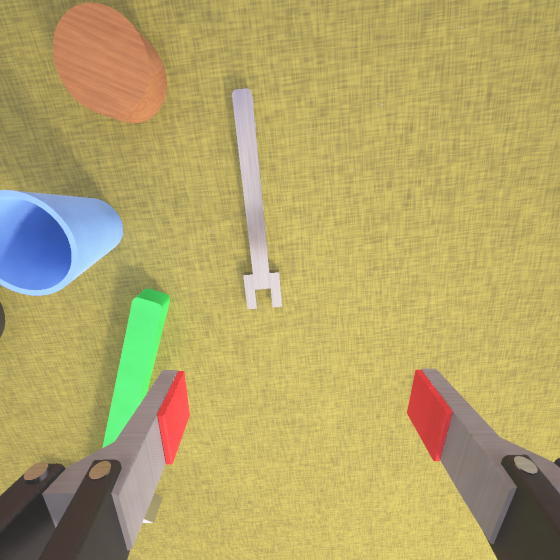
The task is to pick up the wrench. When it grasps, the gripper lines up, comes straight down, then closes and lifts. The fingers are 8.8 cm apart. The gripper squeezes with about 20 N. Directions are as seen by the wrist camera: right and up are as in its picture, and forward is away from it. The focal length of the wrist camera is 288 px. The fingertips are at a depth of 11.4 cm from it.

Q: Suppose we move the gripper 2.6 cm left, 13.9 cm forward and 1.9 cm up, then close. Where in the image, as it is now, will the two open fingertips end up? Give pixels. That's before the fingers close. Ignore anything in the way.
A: [209, 309] and [309, 309]

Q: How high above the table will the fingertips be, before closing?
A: 0.5 cm

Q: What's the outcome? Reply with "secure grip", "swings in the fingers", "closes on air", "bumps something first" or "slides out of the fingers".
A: secure grip
